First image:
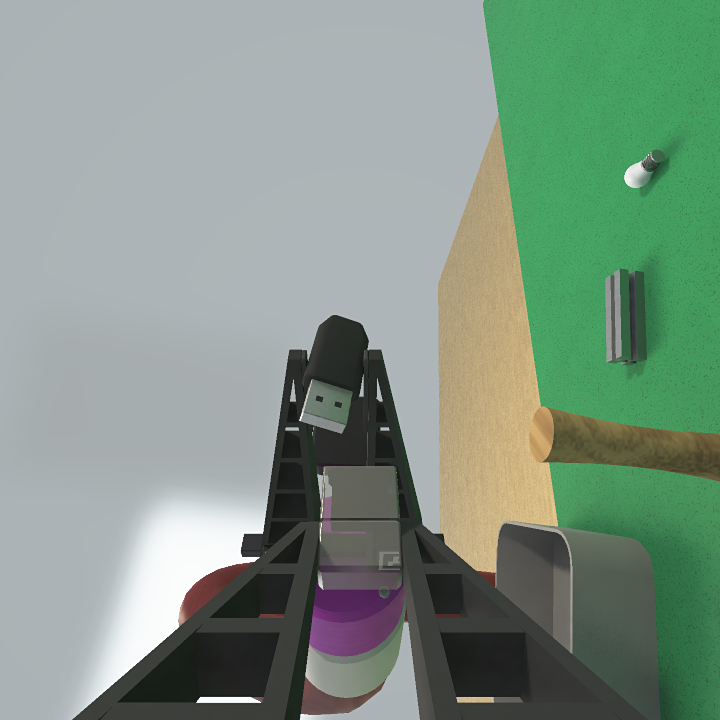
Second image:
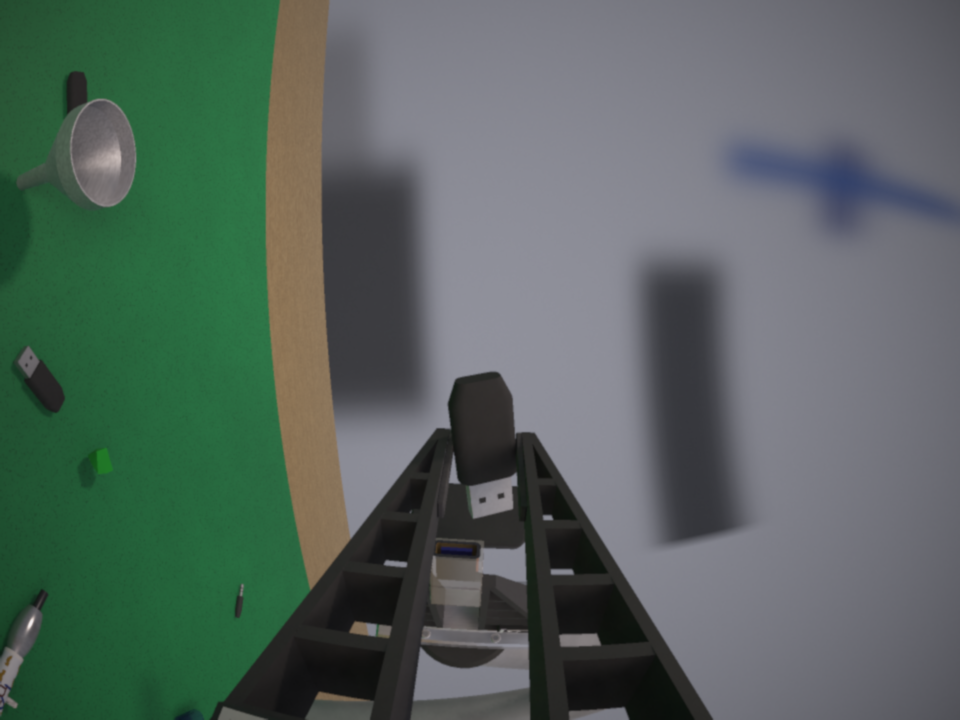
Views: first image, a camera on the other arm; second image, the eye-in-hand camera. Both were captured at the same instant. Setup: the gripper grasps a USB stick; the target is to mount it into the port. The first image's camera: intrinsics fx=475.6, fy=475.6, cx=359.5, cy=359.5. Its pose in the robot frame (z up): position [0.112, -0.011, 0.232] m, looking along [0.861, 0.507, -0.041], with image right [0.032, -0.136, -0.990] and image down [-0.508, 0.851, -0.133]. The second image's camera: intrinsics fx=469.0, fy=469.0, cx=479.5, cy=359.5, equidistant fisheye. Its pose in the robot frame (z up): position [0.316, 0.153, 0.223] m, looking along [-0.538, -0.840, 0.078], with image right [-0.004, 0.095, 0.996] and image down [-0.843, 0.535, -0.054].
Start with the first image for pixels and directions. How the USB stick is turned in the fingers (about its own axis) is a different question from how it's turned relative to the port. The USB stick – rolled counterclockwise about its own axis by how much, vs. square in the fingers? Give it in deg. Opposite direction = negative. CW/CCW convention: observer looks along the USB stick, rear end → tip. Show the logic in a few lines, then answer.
Across its tip, its midline runs from (300, 416) to (344, 429)
Square in the fingers, that would run from (300, 420) to (345, 425)
So it's rolled about 18° counterclockwise
Answer: 18
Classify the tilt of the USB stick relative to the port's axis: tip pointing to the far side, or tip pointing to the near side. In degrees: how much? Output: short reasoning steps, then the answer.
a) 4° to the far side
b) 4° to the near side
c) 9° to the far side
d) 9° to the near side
Tip at (322, 423)
30 mm back along its center line: (340, 346)
If it were straight, that would be at (328, 350)
The difference has a component of 5.2 px to the near side
At about 2.5 px/mm, that's 5.2 / 2.5 = 2.1 mm
Its rear end leans asin(2.1 / 30) = 4° that way, so its tip points to the far side
Answer: a
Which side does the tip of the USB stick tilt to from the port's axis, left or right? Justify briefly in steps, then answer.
Tip at (322, 423)
30 mm back along its center line: (340, 346)
If it were straight, that would be at (328, 350)
The difference has a component of 12.1 px right
At about 3.24 px/mm, that's 12.1 / 3.24 = 3.7 mm
Its rear end leans asin(3.7 / 30) = 7° that way, so its tip points left
Answer: Left
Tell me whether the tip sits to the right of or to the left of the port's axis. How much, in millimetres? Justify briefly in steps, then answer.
Tip at (322, 423), port at (359, 478)
Gap along the axis ≈ 17.5 mm
Pushed straight in, it lands at (318, 479)
Its miss has a component of 41.4 px left
Scale that way ≈ 4.27 px/mm
Offset = 41.4 / 4.27 = 9.7 mm
Answer: Left, 9.7 mm
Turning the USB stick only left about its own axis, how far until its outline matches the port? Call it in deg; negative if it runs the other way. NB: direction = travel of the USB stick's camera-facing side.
18
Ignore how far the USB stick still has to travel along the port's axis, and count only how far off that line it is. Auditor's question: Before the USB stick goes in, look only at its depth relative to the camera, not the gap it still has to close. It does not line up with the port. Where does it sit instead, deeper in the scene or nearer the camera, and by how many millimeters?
Deeper in the scene, 1.0 mm
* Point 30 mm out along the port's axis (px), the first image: (359, 388)
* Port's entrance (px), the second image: (456, 549)
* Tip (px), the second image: (491, 509)
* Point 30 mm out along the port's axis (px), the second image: (457, 472)
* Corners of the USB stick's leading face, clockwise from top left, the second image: (468, 510), (508, 500), (513, 509), (472, 519)
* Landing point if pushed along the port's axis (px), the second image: (488, 552)
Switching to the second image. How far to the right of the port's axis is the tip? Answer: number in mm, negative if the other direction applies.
9.7
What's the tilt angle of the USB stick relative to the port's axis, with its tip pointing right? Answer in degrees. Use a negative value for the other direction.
7
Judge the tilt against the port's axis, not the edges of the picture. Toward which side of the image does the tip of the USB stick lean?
Right
